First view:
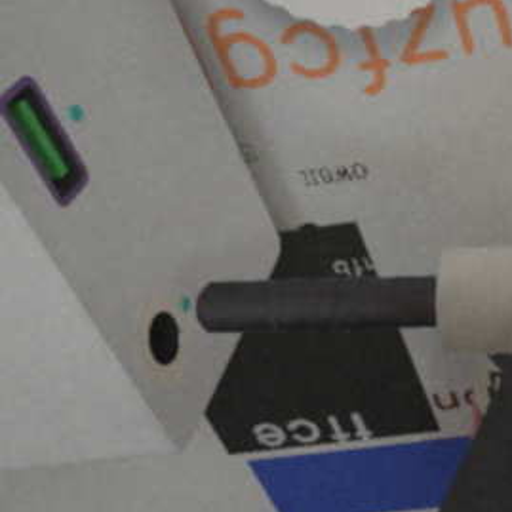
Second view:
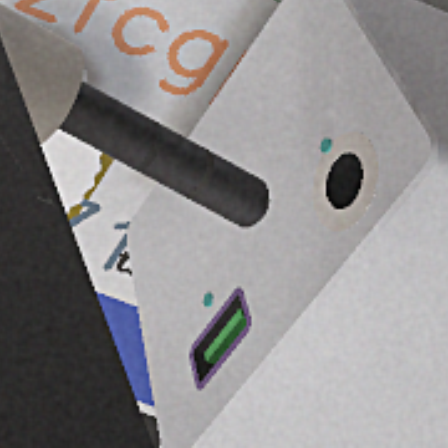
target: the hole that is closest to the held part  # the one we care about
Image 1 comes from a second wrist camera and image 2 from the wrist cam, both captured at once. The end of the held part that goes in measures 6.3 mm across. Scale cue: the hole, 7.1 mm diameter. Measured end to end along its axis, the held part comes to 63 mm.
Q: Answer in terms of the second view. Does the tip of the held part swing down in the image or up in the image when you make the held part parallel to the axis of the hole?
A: up
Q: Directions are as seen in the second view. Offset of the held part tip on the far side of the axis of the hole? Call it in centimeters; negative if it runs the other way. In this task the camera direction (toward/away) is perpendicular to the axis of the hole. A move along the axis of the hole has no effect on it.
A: 0.1
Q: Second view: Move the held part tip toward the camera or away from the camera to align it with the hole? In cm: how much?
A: toward, 0.1 cm
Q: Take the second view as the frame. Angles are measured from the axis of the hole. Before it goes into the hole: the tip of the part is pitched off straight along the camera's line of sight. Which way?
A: Away from the lens
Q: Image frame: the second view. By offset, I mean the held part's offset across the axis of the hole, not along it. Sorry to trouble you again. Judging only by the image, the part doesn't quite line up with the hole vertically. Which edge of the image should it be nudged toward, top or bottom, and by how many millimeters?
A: Top, 7 mm
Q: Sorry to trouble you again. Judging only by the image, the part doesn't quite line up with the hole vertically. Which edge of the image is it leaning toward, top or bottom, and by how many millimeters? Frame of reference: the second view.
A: Bottom, 7 mm
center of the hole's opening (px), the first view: (164, 338)
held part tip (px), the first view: (203, 307)
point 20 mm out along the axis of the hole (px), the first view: (311, 320)
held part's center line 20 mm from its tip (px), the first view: (365, 303)
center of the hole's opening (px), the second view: (344, 180)
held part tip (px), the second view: (257, 206)
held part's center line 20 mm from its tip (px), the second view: (122, 133)
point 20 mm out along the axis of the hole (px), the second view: (201, 123)
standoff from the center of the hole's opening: 0.9 cm
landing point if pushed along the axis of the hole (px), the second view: (322, 232)
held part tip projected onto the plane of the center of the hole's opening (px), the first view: (133, 316)
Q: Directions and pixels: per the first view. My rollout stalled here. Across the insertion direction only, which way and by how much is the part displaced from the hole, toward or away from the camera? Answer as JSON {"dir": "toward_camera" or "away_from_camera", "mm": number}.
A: {"dir": "toward_camera", "mm": 6}
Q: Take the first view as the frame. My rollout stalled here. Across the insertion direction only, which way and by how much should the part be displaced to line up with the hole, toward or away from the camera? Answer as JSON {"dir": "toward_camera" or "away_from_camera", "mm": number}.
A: {"dir": "away_from_camera", "mm": 6}
